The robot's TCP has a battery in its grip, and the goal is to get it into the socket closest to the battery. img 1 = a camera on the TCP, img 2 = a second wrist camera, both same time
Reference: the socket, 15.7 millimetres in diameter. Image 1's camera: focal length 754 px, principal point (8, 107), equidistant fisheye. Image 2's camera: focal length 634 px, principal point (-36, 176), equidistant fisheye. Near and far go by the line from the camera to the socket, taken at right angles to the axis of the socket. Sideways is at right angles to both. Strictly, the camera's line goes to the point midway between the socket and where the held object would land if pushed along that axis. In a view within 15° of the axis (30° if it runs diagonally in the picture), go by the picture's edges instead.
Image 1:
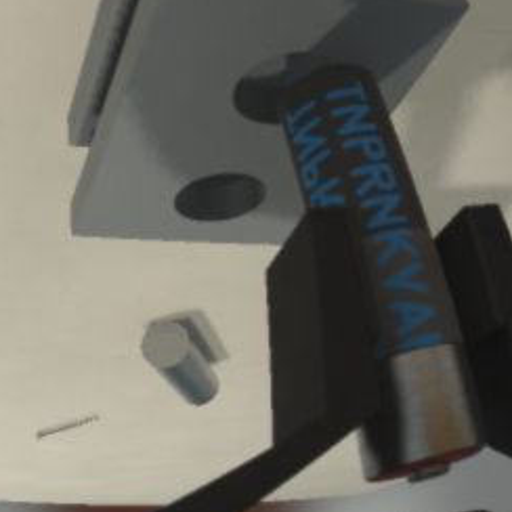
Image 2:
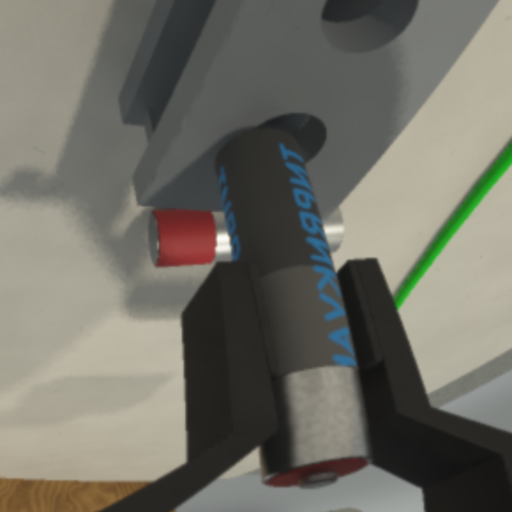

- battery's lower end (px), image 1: (326, 95)
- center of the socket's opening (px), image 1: (288, 90)
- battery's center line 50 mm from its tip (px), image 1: (427, 467)
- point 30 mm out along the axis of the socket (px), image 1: (334, 294)
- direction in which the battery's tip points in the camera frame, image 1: [-0.03, -0.80, 0.60]
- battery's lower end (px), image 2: (256, 157)
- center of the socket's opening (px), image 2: (283, 145)
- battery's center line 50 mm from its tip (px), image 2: (317, 475)
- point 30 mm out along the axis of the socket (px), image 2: (335, 314)
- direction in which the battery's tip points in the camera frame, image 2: [0.07, -0.78, 0.62]
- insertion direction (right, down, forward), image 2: [0.02, -0.79, 0.61]
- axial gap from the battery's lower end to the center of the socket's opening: 1.7 mm
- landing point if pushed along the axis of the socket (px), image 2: (253, 148)
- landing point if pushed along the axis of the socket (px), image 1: (324, 86)
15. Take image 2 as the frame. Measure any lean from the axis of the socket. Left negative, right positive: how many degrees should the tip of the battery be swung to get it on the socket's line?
-2°
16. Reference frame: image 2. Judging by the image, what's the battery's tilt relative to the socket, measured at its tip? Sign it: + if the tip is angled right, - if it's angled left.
2°
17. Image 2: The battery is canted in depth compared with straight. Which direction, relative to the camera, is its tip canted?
Away from the camera
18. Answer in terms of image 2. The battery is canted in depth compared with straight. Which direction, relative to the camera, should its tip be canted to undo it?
Toward the camera
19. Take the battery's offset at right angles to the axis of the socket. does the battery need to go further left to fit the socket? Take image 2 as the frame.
no
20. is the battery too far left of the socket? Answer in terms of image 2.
yes
